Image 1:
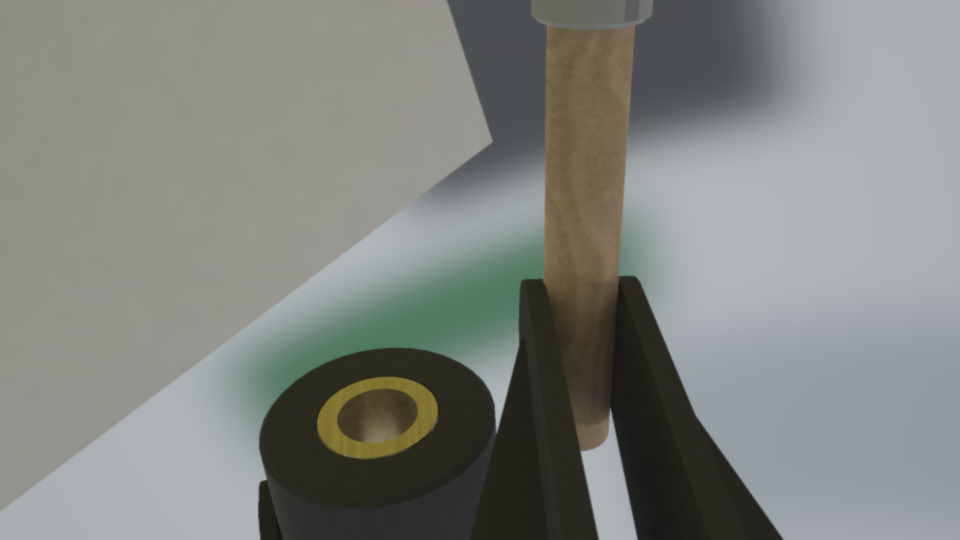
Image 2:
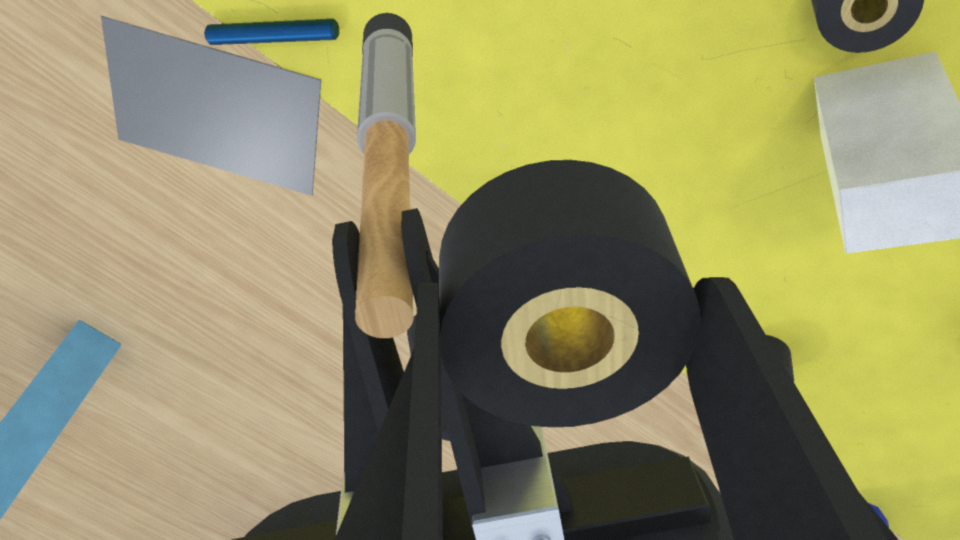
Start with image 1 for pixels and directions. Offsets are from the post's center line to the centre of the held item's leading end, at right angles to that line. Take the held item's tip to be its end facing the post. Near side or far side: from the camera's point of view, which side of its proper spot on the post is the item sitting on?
Far side
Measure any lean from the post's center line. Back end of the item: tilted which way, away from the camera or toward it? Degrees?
Away from the camera, 2°
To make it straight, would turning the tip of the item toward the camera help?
No
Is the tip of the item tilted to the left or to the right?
The tip is tilted to the left.
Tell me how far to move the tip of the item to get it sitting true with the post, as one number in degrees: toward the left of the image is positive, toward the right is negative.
-2°
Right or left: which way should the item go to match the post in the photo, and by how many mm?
Right, 29 mm
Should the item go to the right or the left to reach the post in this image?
The right
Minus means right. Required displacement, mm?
-29 mm
